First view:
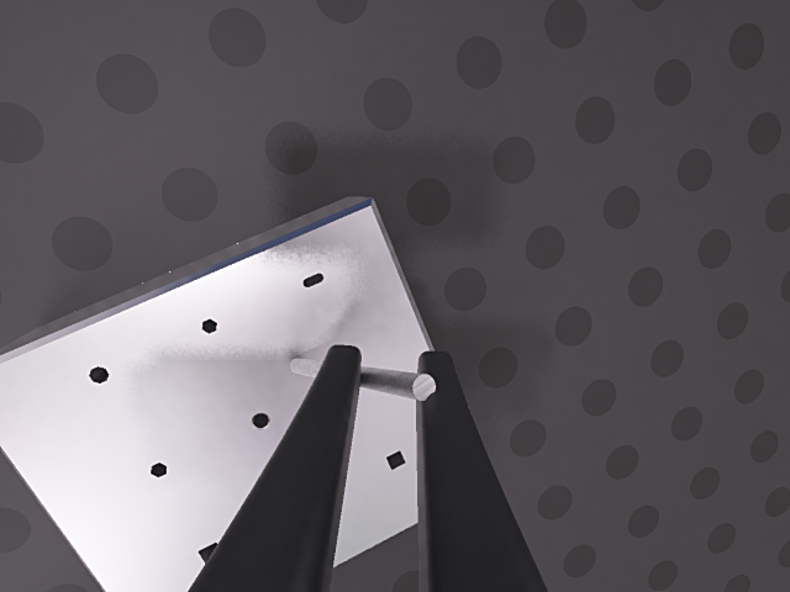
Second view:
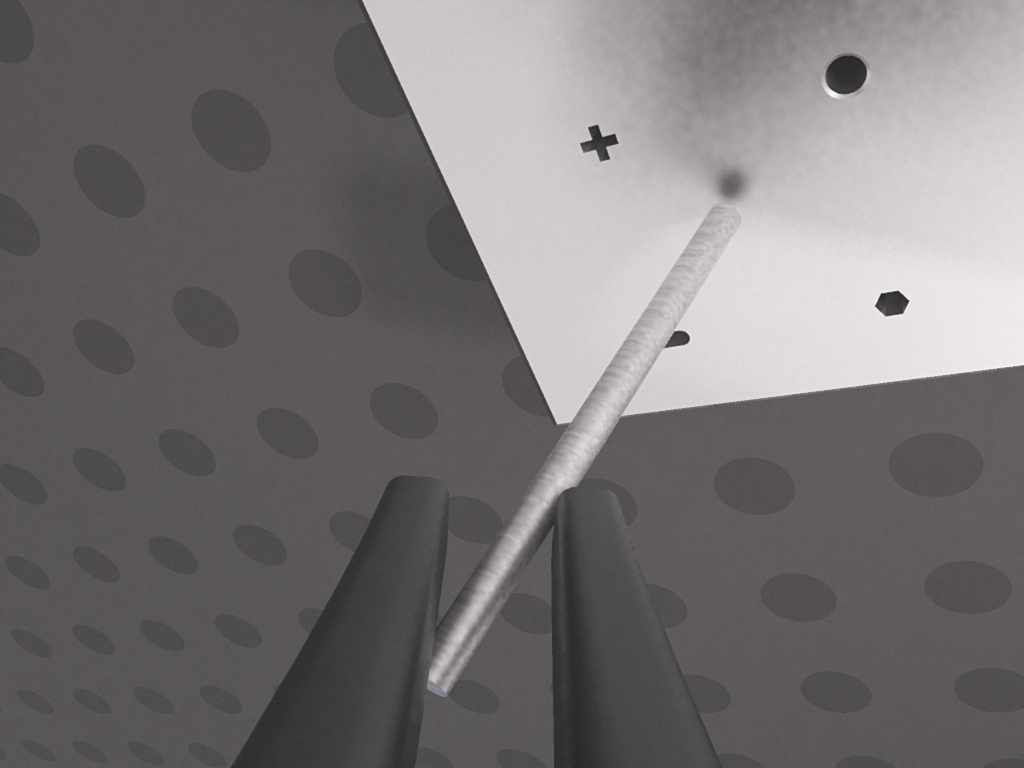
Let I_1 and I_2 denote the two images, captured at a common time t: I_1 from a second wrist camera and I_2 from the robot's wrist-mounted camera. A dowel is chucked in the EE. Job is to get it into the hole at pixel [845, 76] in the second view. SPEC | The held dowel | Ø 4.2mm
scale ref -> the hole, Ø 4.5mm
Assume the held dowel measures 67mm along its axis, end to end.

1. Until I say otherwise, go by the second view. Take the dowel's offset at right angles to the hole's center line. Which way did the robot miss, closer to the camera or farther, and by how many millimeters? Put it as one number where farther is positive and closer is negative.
+16.9 mm
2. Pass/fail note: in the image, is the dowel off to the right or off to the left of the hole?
Off to the left
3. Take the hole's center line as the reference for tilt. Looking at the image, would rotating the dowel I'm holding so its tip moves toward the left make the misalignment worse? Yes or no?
No
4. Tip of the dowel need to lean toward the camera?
No
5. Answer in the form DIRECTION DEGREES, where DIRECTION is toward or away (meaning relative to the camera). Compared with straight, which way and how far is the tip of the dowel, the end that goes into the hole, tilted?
toward 15
